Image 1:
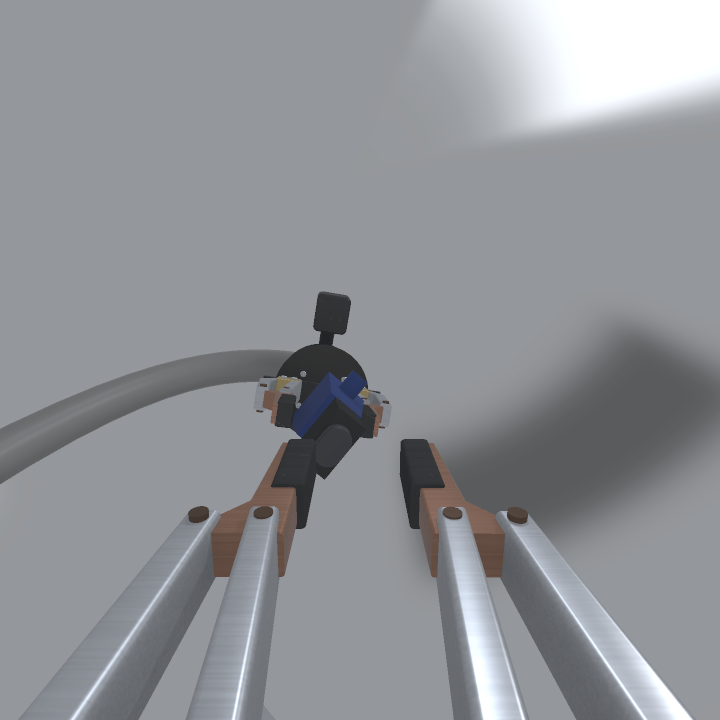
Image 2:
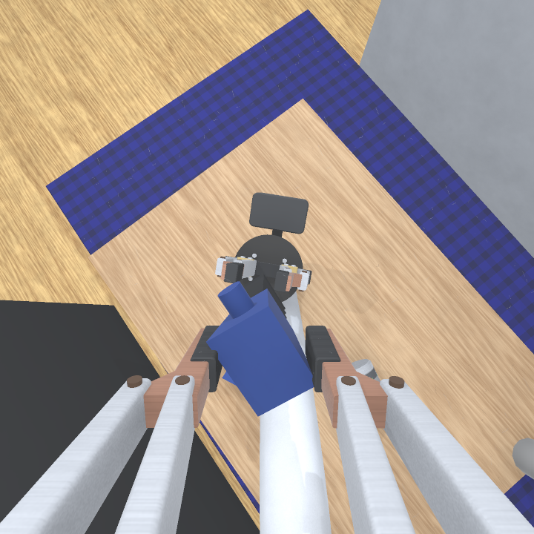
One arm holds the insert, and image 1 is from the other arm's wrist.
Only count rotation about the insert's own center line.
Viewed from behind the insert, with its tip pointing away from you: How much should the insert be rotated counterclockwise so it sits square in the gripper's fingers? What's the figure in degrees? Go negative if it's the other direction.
-31
